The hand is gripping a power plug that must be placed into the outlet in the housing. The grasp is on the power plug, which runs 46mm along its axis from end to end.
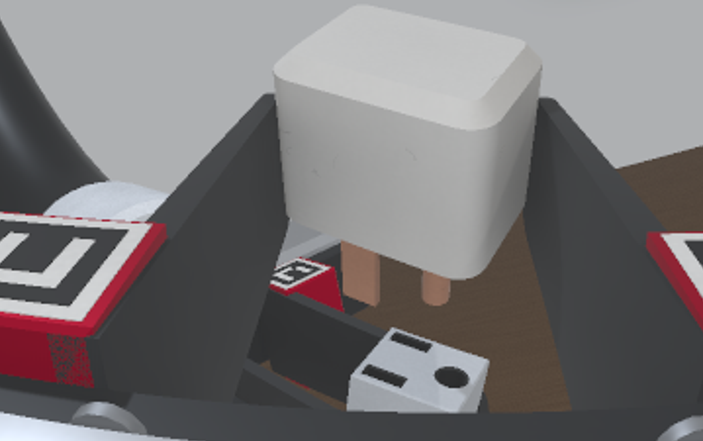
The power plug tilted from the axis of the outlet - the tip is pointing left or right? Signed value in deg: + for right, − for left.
5

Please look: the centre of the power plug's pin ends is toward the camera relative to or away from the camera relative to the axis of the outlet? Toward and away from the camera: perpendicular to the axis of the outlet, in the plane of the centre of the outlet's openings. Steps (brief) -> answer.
Tip at (405, 286), outlet at (422, 367)
Gap along the axis ≈ 18.5 mm
Pushed straight in, it lands at (391, 369)
Its miss has a component of 6.9 px toward the camera
Scale that way ≈ 3.19 px/mm
Offset = 6.9 / 3.19 = 2.2 mm
=> toward

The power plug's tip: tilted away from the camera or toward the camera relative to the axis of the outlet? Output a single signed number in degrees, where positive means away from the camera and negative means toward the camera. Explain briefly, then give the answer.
If it were straight, the power plug would be seen about 59° from end-on
It's seen about 45° from end-on
Its rear end leans 59 - 45 = 14° toward the camera, so its tip points away from the camera
=> 14

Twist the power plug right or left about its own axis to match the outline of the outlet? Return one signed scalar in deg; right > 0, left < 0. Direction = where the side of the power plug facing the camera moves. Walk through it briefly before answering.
Across its tip, its midline runs from (364, 271) to (447, 302)
Matched to the outlet, that would run from (362, 272) to (448, 300)
So it's rolled about 3° left
=> 3

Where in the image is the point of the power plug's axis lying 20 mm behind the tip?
(407, 196)

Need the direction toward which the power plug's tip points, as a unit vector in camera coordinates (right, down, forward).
[0.01, 0.87, 0.50]

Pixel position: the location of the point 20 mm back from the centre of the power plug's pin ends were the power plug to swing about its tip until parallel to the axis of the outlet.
(420, 183)

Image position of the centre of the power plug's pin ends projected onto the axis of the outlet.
(437, 285)

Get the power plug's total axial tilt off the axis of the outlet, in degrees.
14
